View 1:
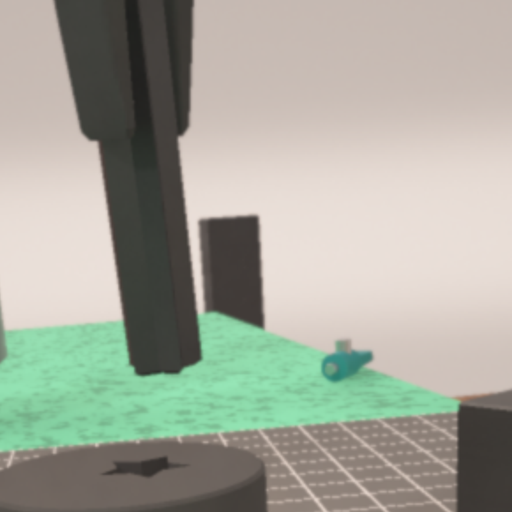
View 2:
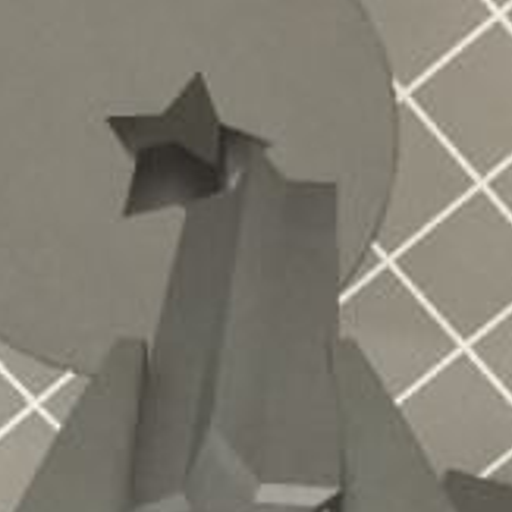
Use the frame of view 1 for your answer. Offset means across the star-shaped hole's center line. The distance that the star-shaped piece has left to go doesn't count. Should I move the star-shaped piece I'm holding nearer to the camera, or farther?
I should move it nearer.

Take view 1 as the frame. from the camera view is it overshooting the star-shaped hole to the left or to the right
to the right

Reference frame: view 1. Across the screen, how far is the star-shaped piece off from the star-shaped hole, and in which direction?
6.1 mm to the right

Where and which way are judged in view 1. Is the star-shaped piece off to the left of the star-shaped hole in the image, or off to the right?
It's off to the right.

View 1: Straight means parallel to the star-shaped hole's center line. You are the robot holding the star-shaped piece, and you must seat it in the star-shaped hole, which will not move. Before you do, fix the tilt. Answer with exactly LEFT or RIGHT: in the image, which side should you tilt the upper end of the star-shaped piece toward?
RIGHT

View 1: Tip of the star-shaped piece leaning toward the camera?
No

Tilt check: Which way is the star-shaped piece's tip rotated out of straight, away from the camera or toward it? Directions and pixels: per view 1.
The tip is rotated 5° away from the camera.

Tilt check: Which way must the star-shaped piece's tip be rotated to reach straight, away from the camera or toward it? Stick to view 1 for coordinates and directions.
The tip must be rotated 5° toward the camera.
